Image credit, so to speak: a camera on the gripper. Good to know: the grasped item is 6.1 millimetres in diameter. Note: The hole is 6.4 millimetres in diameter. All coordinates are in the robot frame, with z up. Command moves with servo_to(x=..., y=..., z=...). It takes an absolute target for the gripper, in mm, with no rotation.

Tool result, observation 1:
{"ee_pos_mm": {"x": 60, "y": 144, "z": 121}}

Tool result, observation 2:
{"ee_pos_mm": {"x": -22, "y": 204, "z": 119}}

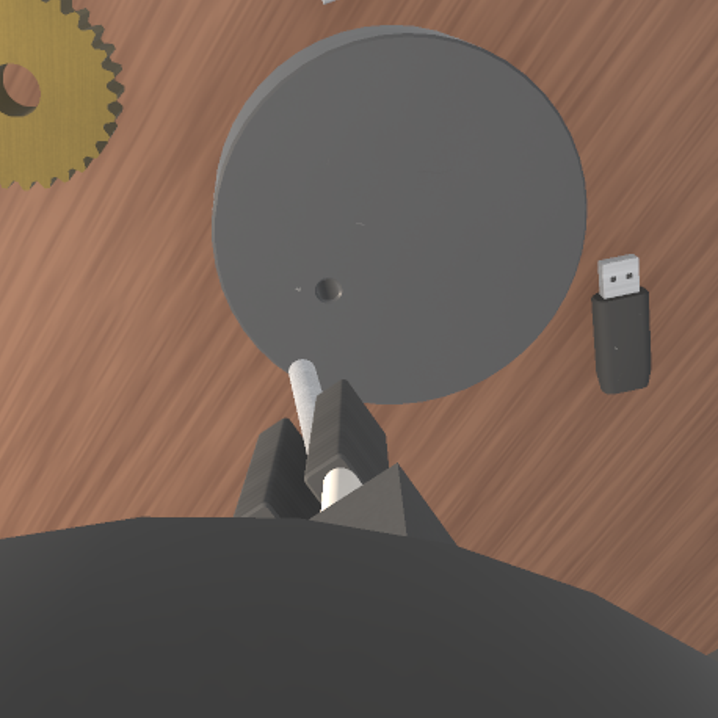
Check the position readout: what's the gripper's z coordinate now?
119

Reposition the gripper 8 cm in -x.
servo_to(x=-102, y=204, z=119)

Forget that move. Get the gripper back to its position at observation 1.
servo_to(x=60, y=144, z=121)
